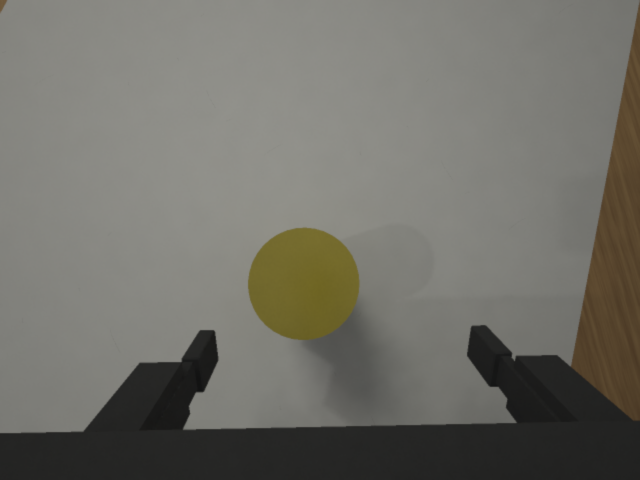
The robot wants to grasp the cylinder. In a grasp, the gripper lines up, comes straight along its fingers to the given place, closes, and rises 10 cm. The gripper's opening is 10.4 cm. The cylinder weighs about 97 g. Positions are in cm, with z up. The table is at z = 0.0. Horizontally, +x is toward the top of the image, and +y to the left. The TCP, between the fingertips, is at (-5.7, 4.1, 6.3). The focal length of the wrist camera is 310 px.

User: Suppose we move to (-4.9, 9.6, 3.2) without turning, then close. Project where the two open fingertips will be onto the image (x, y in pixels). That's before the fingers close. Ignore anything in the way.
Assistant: (129, 317) and (331, 314)

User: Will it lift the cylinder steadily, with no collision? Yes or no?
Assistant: No

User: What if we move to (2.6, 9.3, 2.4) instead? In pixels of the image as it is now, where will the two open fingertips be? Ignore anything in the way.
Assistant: (156, 182) and (335, 180)

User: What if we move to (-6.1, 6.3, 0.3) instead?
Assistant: (212, 333) and (384, 330)
